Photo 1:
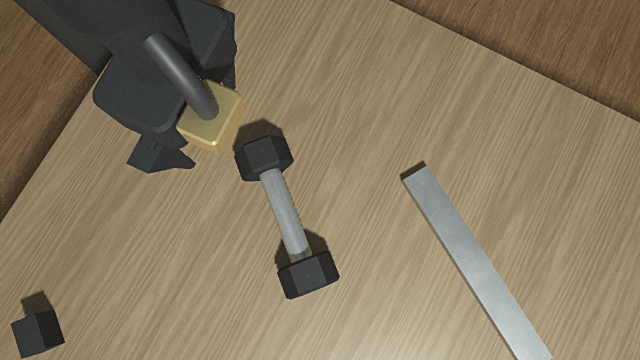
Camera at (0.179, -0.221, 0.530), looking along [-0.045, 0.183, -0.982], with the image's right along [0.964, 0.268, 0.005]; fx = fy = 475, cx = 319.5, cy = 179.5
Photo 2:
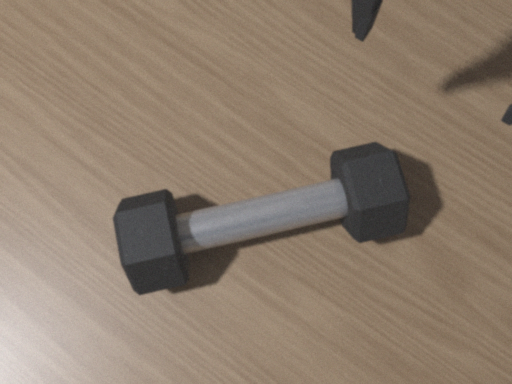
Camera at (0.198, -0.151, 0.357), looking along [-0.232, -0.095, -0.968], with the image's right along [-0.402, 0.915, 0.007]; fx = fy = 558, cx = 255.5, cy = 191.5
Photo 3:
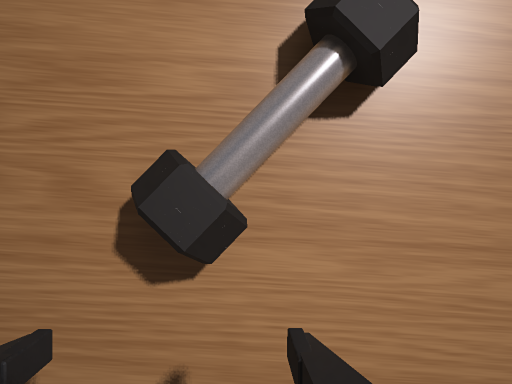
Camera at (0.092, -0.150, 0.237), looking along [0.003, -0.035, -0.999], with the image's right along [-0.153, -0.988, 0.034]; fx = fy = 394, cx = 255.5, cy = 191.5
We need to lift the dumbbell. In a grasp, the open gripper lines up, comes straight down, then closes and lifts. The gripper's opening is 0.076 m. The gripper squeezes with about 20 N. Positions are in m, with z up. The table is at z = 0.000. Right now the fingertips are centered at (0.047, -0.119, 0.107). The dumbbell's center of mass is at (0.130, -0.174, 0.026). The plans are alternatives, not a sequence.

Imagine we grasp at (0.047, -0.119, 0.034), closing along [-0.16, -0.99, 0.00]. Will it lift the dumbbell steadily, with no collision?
No.

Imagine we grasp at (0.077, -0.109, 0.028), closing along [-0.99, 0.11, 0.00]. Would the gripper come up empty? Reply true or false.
true
